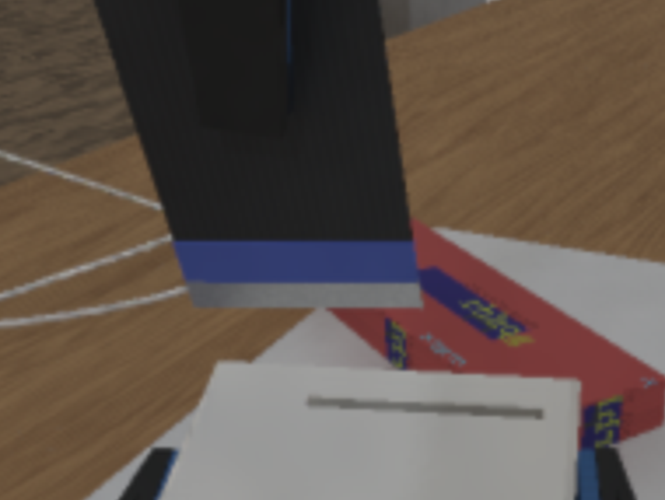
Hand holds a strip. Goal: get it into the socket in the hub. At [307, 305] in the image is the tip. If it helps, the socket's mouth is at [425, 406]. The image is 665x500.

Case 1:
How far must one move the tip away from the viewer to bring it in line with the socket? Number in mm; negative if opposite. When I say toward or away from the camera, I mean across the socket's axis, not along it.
-9.6

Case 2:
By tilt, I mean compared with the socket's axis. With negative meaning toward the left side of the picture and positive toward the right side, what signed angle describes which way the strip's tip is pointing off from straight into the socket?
+3°

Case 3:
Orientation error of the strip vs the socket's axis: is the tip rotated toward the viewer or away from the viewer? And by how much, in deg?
0°

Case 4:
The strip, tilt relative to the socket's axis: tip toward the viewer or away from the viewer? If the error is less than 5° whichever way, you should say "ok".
ok
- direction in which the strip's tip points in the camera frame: [0.06, 0.71, 0.70]
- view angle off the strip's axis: 53°
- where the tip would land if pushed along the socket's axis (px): [318, 369]
